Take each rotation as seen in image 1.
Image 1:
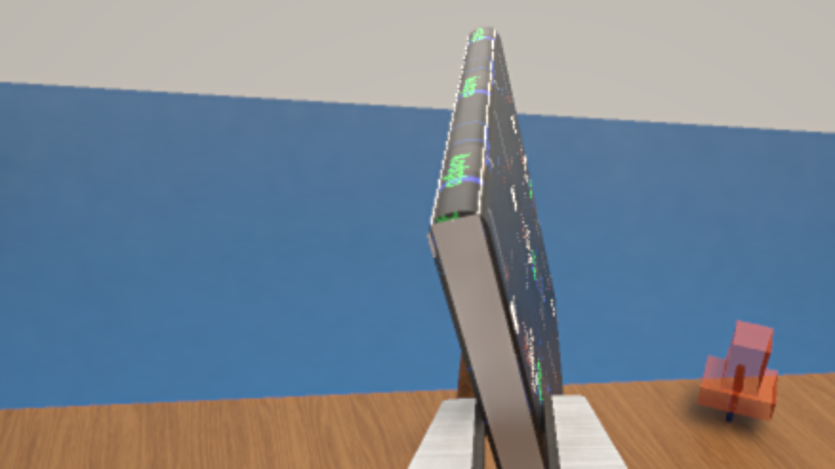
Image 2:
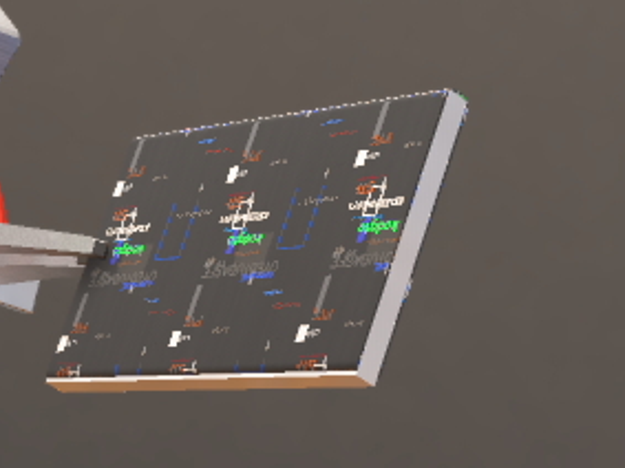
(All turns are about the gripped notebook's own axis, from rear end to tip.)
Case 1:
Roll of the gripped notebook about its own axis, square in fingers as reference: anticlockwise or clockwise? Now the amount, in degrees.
anticlockwise, 11.2°
